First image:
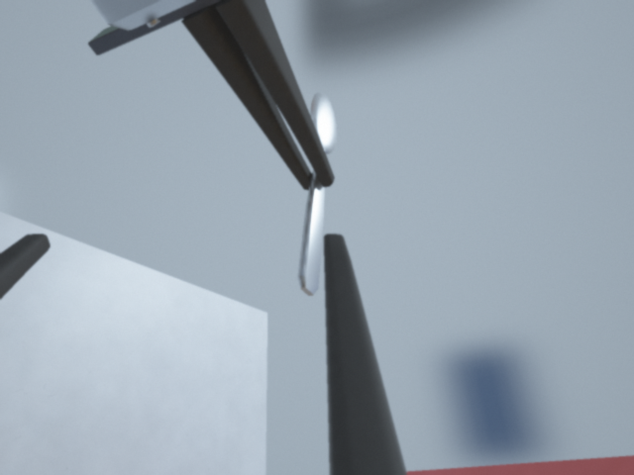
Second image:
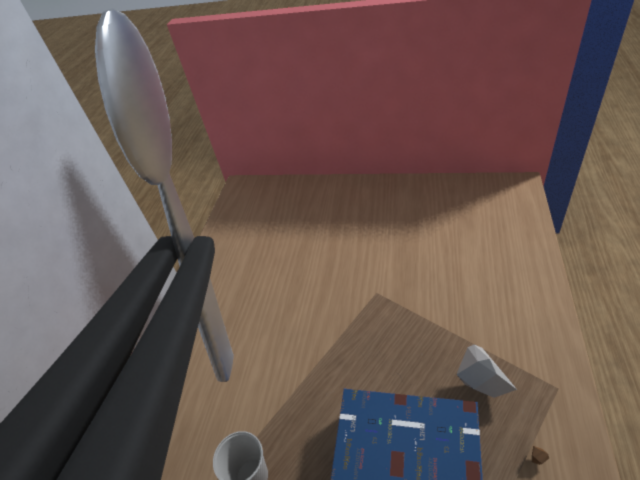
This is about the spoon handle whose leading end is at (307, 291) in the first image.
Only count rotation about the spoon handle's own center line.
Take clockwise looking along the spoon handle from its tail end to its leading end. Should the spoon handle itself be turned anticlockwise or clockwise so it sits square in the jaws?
Anticlockwise
